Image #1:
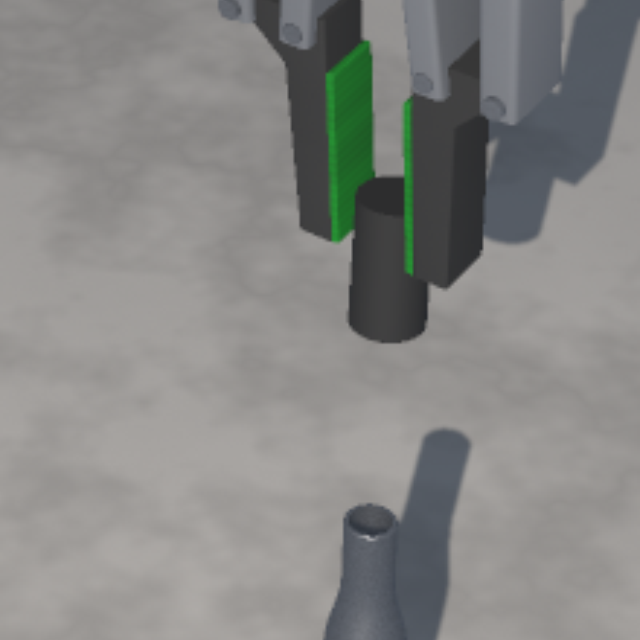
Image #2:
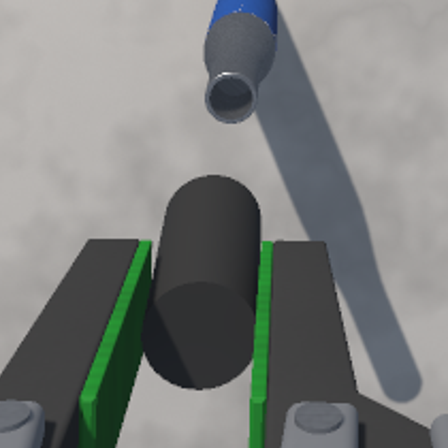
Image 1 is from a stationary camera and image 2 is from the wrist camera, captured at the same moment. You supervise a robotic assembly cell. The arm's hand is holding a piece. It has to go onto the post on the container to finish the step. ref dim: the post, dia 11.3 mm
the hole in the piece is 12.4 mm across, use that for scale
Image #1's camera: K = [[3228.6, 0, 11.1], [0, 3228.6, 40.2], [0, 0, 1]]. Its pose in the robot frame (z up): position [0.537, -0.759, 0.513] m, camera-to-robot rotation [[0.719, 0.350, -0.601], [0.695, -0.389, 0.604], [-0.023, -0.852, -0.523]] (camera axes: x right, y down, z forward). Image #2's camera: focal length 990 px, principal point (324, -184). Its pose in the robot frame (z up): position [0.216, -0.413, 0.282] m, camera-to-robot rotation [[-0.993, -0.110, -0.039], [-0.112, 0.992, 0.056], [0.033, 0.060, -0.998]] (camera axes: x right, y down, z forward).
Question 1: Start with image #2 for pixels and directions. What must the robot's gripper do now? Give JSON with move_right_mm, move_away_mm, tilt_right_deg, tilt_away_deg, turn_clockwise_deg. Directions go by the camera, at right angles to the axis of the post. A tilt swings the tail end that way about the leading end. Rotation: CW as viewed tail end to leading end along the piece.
{"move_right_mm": -0.6, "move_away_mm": -2.9, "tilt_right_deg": -2, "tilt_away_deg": -4, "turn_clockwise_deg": 0}
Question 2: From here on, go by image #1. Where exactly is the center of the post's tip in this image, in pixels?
(370, 520)
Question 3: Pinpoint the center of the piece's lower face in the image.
(387, 322)
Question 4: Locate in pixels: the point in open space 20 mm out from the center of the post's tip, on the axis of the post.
(374, 445)
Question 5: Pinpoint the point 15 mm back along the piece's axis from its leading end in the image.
(391, 259)
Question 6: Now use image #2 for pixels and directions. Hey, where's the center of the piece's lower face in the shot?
(213, 219)
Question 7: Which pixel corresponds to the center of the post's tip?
(231, 98)
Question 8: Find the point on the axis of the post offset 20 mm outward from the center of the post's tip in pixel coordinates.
(224, 134)
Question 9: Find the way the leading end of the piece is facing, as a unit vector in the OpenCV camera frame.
[-0.05, -0.13, 0.99]
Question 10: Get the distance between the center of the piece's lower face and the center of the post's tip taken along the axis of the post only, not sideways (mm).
49.4
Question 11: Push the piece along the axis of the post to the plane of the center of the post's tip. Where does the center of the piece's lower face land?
(231, 111)
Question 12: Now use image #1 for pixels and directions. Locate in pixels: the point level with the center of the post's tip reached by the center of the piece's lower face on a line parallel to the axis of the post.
(378, 513)
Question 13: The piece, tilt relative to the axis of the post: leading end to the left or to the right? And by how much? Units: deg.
1° left
